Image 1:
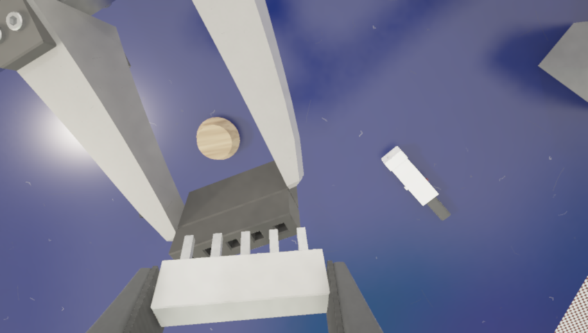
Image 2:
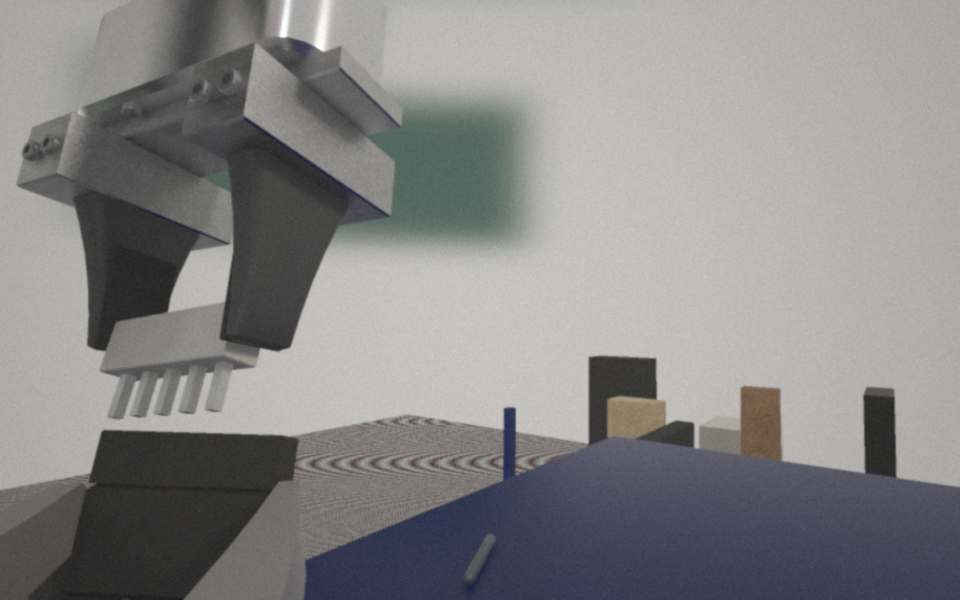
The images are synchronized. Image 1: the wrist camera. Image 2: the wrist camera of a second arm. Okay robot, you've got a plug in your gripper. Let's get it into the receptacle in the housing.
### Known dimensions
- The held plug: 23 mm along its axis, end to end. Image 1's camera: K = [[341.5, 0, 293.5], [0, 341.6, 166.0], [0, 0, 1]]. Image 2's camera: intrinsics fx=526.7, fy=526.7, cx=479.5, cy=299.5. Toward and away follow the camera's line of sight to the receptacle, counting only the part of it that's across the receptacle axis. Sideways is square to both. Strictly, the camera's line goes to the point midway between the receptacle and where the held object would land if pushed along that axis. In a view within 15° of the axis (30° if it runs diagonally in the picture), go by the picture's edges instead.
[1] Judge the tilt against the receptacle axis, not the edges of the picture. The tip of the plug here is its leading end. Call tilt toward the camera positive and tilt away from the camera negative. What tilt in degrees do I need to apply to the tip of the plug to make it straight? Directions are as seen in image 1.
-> -5°
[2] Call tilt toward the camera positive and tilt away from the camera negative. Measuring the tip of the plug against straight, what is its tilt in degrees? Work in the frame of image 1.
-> +5°
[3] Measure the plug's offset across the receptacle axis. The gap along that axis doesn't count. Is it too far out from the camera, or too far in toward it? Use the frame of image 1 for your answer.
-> Too far in toward the camera, 8 mm.
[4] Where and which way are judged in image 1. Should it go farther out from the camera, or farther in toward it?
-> Farther out from the camera, 8 mm.
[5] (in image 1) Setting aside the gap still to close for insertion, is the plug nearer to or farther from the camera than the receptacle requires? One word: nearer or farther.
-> nearer
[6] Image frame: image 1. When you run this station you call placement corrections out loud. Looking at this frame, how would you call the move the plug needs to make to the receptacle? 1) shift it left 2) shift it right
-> 1
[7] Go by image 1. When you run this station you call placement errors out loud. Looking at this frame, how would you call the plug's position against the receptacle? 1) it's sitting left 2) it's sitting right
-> 2
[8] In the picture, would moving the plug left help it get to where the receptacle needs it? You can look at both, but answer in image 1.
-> Yes
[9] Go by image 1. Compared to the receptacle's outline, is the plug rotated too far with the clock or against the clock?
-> with
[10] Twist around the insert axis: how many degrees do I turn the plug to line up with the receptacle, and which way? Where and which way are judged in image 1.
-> 21°, counterclockwise
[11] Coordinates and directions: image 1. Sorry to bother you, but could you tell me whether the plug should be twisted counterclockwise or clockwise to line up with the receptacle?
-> Counterclockwise
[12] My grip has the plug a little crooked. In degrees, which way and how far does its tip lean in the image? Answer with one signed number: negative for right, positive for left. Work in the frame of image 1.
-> 3°
